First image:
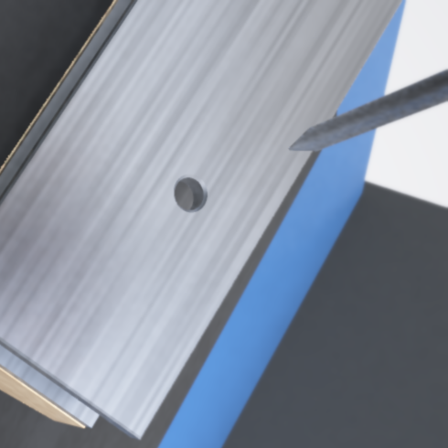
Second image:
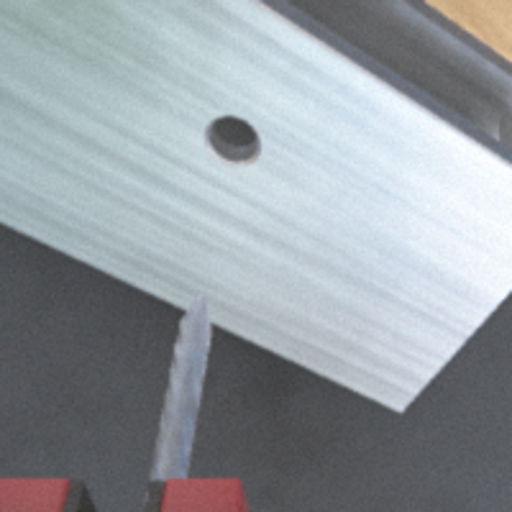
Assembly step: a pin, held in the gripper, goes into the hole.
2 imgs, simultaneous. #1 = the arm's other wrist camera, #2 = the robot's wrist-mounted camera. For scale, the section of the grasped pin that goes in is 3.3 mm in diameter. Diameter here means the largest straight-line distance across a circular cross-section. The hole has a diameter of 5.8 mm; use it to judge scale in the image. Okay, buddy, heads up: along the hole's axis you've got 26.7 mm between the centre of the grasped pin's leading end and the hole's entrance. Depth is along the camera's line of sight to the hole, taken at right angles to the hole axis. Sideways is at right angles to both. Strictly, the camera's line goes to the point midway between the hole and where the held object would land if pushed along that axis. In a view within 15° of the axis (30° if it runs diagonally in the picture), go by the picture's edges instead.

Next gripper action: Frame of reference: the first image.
It's lined up and straight, so guide it straight in.
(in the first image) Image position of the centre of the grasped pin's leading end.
(290, 148)
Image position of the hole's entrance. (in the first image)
(190, 193)
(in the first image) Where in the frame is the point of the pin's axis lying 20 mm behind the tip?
(408, 101)
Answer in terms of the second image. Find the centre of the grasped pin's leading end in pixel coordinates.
(201, 295)
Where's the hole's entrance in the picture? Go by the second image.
(232, 142)
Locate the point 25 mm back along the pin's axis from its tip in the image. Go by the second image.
(168, 475)
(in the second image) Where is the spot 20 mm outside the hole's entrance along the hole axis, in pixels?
(213, 249)
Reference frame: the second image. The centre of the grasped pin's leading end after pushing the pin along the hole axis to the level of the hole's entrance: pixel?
(228, 147)
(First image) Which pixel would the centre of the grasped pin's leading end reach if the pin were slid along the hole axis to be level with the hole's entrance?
(187, 189)
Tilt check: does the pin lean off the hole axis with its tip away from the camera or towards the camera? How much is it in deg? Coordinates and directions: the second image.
0°
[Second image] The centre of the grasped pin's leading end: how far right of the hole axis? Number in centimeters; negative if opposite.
-0.04
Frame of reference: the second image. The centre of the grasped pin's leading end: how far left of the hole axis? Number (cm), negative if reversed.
0.04
